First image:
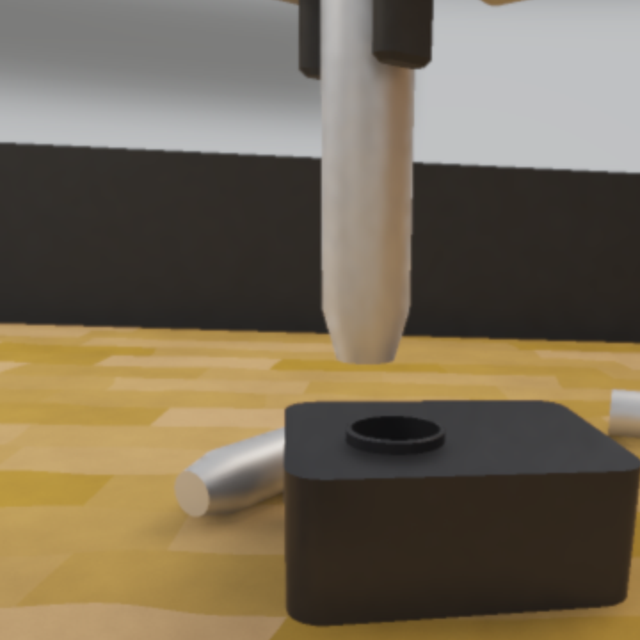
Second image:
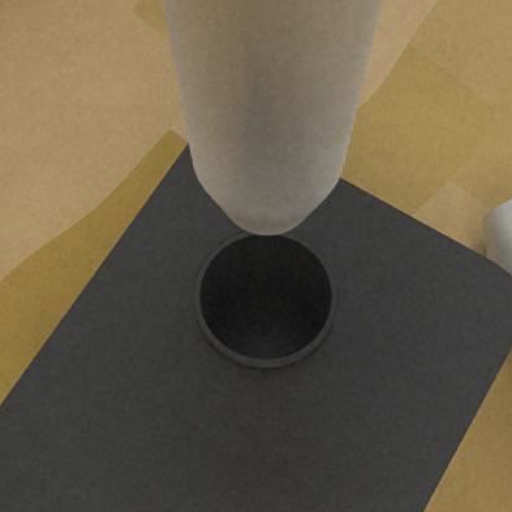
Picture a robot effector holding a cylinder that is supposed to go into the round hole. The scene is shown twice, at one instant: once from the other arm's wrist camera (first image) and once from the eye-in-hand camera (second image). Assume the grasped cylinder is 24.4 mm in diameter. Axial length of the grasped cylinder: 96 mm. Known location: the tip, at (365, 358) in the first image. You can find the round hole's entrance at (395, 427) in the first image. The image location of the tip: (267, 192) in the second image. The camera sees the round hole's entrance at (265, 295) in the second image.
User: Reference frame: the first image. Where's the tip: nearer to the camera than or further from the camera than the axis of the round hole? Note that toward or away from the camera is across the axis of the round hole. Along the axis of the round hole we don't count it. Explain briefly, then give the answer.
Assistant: The first image: tip at (365, 358), round hole at (395, 427)
The second image: tip at (267, 192), round hole at (265, 295)
Let g be the gap along the axis, d the offset away from the first image's camera, and s the offset to the right in the first image
s ≈ -9.3 mm
In the first image it looks 19.6 mm out along the axis: 0.96 g + 0.27 d + 0.01 s = 19.6
In the second image it looks -0.1 mm across the axis (right is positive): 0.8 d - 0.6 s = -0.1
Solving: g = 22.5 mm, d = -7.1 mm
Answer: nearer

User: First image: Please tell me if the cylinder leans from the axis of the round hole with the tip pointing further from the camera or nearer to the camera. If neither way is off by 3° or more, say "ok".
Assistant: ok
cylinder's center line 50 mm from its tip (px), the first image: (367, 177)
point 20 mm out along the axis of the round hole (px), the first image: (397, 363)
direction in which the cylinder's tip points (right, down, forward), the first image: [-0.04, 0.97, 0.26]
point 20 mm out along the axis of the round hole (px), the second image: (266, 259)
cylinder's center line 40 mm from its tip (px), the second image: (271, 37)
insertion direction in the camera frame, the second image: [-0.01, 0.24, 0.97]
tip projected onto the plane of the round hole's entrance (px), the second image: (266, 242)
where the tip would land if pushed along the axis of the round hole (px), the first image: (364, 433)
